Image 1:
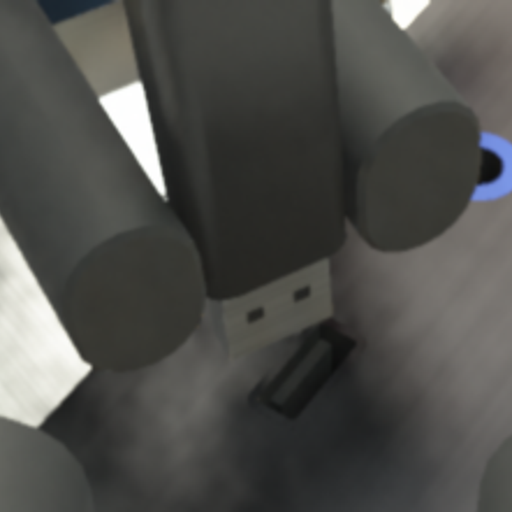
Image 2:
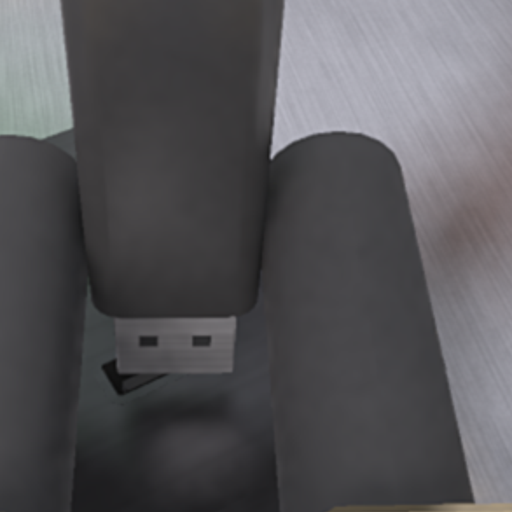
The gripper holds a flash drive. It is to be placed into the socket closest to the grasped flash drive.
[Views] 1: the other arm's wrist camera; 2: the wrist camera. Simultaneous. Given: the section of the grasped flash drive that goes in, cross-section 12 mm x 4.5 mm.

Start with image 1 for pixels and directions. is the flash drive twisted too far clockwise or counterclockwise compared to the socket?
clockwise
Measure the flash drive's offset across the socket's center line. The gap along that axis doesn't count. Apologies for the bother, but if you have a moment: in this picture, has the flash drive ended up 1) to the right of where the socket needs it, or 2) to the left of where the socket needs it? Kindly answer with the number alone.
2
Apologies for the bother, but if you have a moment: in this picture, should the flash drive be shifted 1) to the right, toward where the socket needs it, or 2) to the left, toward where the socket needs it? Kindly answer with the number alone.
1
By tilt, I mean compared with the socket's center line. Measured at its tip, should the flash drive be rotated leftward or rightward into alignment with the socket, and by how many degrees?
Leftward, 2.8°
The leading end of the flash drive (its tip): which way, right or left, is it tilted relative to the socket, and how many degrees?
Right, 2.8°
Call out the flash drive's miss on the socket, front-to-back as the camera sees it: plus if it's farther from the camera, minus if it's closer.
+2.5 mm
